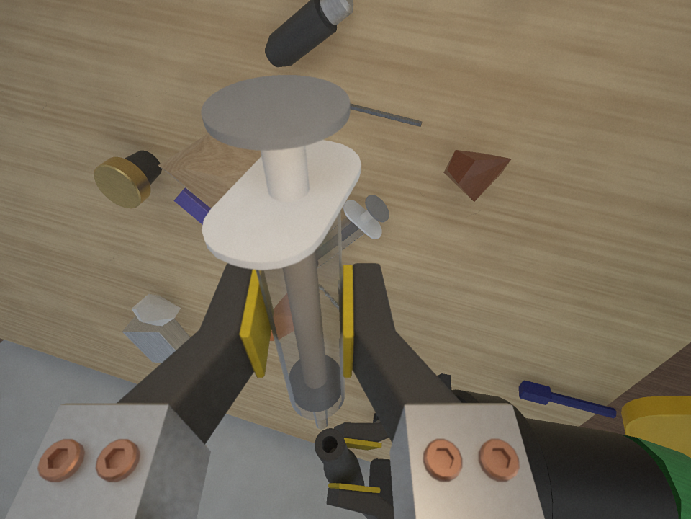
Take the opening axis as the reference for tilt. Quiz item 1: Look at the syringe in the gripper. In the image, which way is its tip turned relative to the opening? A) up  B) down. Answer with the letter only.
B
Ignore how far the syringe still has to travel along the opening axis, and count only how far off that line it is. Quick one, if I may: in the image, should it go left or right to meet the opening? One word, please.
right
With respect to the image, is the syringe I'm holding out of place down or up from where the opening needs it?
up
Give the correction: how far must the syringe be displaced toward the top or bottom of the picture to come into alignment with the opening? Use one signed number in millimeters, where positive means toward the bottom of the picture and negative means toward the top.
+5.1 mm
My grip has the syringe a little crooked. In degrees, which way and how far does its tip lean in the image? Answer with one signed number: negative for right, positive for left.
3.8°
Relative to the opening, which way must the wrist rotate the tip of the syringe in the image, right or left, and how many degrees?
Right, 3.8 degrees
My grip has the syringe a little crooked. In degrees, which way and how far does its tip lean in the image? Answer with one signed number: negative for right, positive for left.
3.8°
